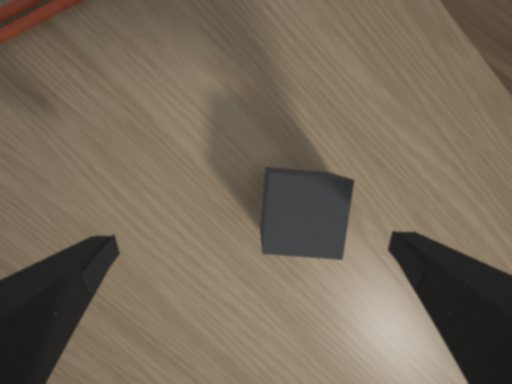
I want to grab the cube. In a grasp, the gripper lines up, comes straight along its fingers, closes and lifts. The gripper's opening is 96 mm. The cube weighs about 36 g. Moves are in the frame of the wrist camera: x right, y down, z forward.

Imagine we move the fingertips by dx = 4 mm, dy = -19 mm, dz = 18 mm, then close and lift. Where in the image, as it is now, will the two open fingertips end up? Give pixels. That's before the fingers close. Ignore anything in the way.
(150, 190) and (378, 188)

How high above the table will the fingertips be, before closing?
28 mm

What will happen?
It's held firmly, and lifts cleanly.
